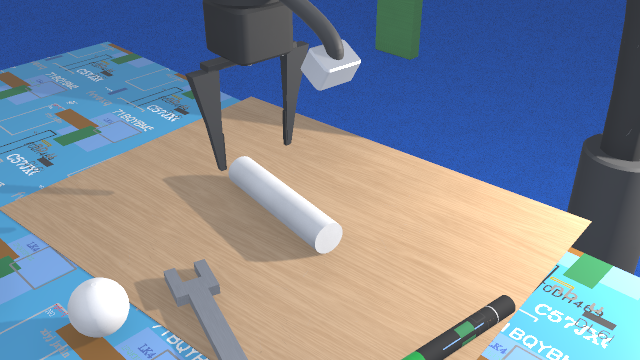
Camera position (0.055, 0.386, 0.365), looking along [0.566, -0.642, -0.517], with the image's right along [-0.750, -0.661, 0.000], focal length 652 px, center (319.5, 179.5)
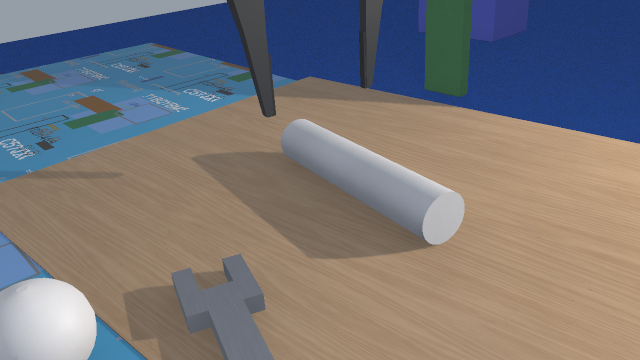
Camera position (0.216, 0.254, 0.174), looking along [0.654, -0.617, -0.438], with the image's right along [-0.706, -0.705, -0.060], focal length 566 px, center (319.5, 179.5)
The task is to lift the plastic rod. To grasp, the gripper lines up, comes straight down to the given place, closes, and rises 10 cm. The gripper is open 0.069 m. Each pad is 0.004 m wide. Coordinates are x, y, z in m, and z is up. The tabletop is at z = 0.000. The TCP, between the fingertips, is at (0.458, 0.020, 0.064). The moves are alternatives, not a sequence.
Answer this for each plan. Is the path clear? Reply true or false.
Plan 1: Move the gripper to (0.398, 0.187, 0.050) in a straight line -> true
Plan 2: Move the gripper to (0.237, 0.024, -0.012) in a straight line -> false
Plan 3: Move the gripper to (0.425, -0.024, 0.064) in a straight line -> true
